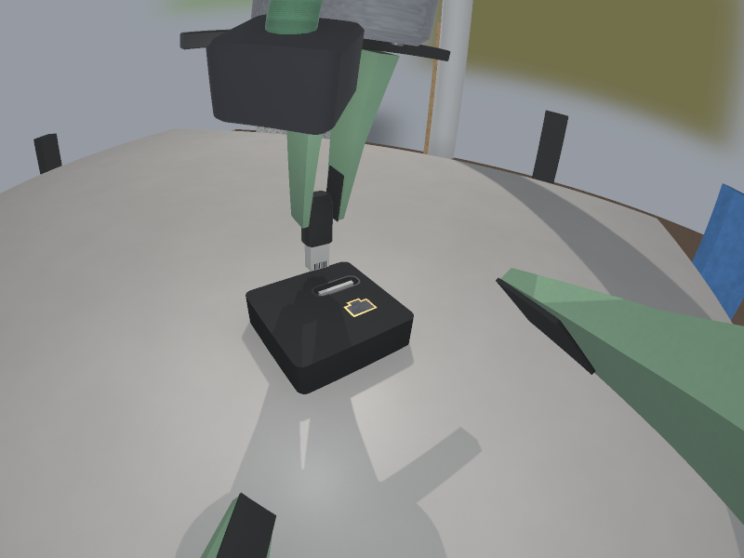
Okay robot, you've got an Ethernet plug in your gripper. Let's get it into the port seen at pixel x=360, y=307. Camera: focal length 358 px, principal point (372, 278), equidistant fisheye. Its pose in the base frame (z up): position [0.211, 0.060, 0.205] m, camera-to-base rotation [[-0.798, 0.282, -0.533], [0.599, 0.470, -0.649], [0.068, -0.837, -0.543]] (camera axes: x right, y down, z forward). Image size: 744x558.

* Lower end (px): (317, 266)
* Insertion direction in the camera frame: [-0.07, 0.84, 0.54]
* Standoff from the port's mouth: 6.7 mm
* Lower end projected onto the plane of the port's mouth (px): (317, 276)
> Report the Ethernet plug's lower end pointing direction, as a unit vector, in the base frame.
[0.03, 0.06, -1.00]
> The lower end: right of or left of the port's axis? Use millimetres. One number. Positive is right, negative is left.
-23.0
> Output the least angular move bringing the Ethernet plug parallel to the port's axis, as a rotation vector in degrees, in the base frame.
[-3, 2, 0]
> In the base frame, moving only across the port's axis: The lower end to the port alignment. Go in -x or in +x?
-x
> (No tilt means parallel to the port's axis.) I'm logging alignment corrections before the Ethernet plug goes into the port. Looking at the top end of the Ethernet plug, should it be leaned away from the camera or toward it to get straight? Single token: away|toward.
toward
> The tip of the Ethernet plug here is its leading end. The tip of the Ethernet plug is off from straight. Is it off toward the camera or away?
toward
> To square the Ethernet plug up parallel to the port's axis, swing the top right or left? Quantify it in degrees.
0°
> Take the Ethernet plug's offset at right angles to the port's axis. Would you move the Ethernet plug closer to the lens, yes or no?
Yes
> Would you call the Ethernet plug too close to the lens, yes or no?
No
